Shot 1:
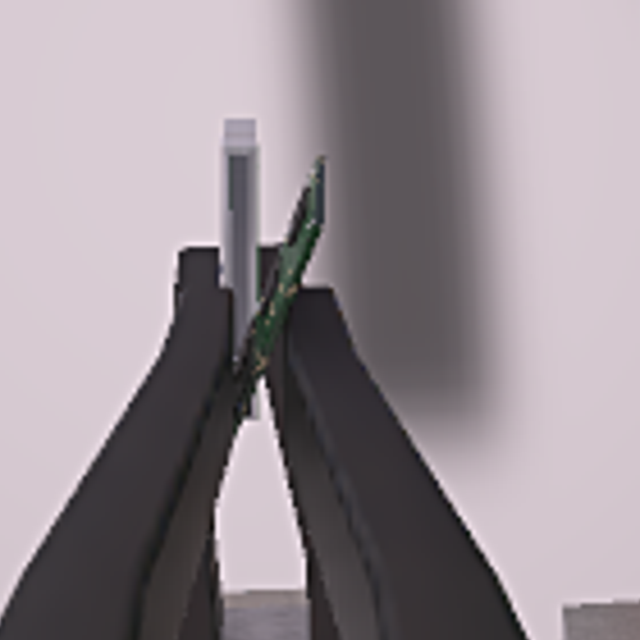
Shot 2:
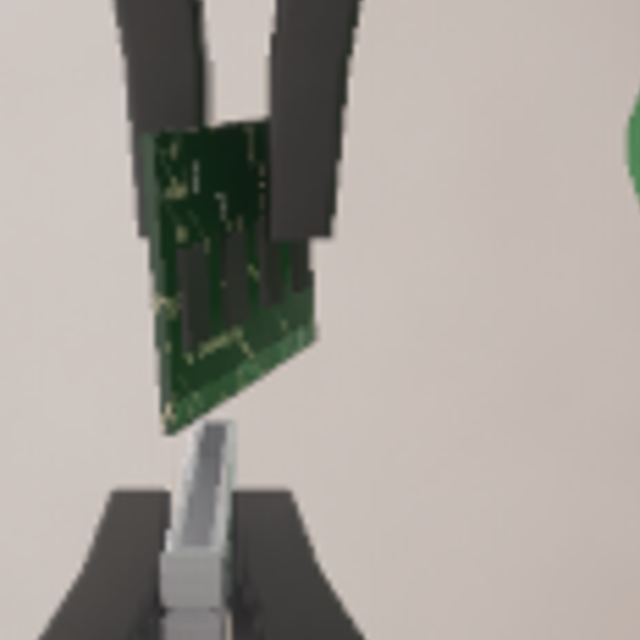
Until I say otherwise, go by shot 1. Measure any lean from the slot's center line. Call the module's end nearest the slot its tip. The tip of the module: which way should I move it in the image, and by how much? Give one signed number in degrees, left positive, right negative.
4°
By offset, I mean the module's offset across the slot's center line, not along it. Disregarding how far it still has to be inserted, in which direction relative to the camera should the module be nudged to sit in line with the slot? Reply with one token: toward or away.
away
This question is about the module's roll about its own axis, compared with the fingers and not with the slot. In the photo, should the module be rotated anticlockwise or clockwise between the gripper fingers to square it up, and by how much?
It should be rotated 20° anticlockwise between the fingers.
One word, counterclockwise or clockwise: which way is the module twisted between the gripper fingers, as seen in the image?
clockwise
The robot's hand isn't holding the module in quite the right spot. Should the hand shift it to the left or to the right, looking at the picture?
It should shift it to the left.
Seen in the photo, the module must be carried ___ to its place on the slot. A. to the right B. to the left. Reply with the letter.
B
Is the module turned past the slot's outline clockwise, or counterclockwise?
clockwise
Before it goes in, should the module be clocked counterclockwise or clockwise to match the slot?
counterclockwise
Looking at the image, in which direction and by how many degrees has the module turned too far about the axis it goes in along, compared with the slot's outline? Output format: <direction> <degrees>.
clockwise 20
